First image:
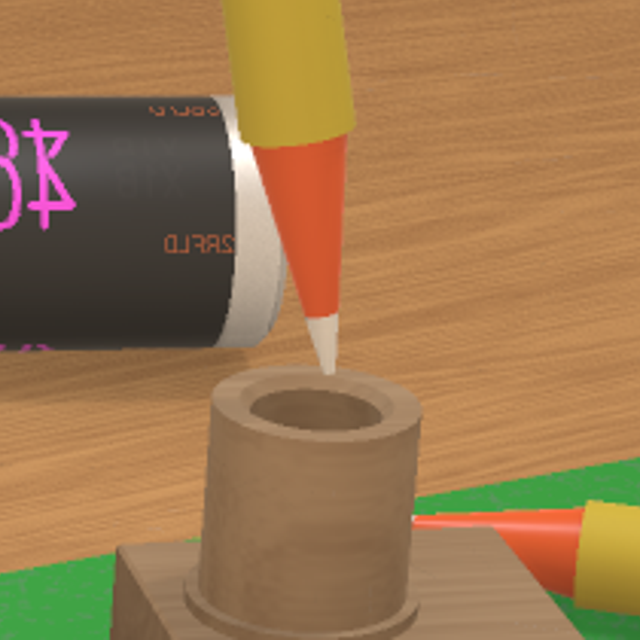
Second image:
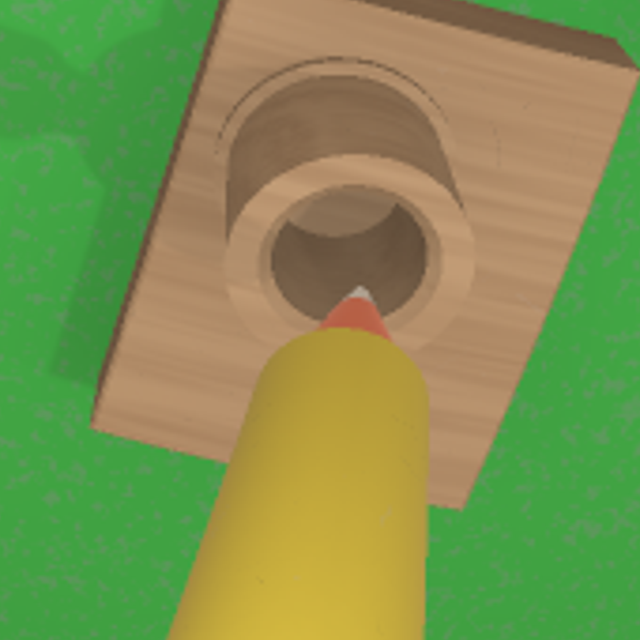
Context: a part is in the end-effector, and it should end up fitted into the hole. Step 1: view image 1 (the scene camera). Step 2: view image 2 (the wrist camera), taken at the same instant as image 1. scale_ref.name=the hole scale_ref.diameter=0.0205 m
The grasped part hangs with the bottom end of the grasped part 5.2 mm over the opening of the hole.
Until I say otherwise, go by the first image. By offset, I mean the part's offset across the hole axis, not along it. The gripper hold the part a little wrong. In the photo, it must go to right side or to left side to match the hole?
Left side
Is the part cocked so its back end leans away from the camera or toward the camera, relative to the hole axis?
Away
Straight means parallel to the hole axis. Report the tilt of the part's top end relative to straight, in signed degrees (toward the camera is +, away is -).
-3.9°
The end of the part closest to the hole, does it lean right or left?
It leans right.
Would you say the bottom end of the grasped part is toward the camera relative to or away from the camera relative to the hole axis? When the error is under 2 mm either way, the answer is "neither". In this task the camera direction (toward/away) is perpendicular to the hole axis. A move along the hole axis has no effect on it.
neither
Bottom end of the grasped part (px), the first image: (329, 372)
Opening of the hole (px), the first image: (316, 402)
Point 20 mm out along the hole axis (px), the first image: (326, 279)
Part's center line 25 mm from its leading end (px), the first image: (308, 215)
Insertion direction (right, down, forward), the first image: [-0.08, 0.97, 0.21]
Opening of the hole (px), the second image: (350, 265)
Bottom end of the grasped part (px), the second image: (360, 293)
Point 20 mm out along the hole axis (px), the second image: (362, 340)
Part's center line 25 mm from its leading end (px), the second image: (348, 361)
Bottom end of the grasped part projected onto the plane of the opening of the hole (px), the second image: (357, 275)
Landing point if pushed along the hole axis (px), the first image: (326, 404)
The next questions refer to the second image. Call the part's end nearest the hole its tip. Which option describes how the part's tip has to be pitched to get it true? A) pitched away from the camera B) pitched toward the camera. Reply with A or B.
B
